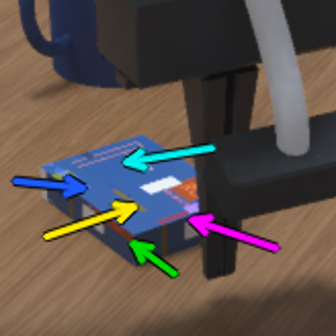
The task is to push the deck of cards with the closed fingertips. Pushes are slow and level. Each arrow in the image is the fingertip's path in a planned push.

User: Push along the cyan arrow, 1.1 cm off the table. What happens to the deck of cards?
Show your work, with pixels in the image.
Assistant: The push goes from (212, 148) to (126, 162).
In the image, it goes mostly left.
The center of mass is at (138, 197).
The push's line passes above the center of mass.
Pushing left, above the center of mass, turns it counterclockwise.
Answer: It slides, and turns counterclockwise by about 20° (seen from above).
